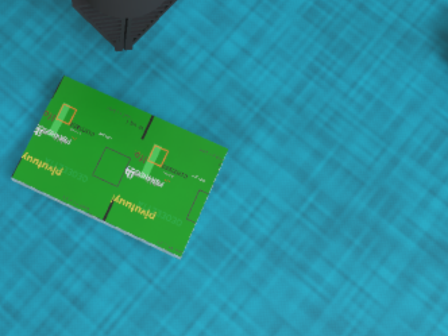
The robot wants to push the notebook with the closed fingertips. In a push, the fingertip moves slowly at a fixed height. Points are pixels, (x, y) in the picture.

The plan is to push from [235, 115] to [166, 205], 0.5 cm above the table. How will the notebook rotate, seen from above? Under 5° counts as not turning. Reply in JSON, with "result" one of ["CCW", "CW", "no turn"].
{"result": "CW"}
